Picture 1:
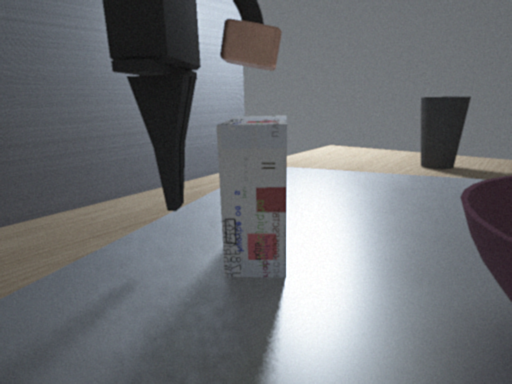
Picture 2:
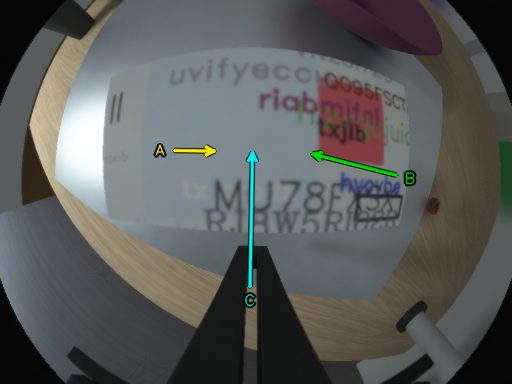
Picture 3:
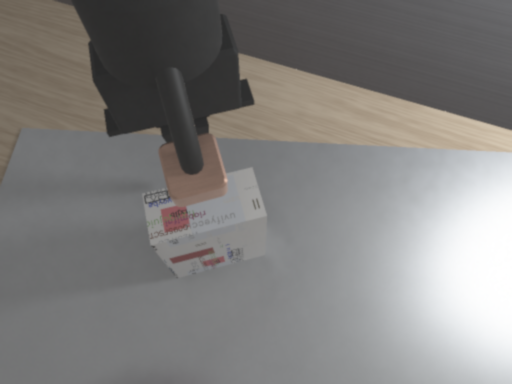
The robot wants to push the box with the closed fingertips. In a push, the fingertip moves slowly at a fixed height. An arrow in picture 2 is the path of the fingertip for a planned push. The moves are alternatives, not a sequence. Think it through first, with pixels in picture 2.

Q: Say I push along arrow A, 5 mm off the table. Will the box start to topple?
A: Center of mass: (255, 148)
Path: (174, 150) to (214, 151)
The push is 5 mm up, and the edge of the base is 42 mm past the center of mass.
Tipping takes table friction over about 8.4, and most tables have less.
Answer: No

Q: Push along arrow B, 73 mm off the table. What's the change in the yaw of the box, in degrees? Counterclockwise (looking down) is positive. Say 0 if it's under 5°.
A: Center of mass: (255, 148)
Path: (395, 175) to (312, 154)
The line of the push goes through the center of mass.
That leaves almost no lever to turn it.
Answer: 0
